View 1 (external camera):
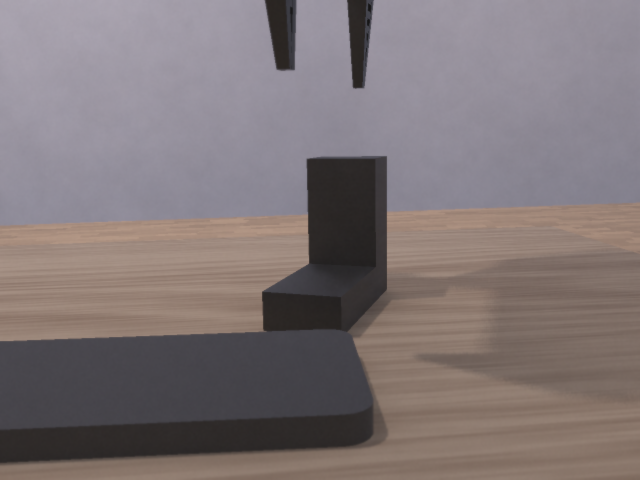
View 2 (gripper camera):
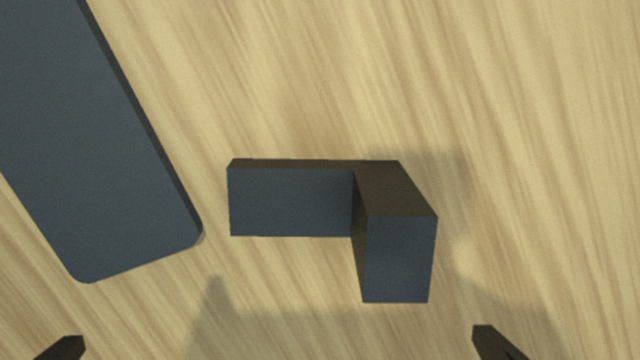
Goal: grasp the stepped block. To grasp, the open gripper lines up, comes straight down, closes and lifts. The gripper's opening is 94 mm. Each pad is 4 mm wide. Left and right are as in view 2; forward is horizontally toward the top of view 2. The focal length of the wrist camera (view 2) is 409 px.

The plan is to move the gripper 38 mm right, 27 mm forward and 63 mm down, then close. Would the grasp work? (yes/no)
no
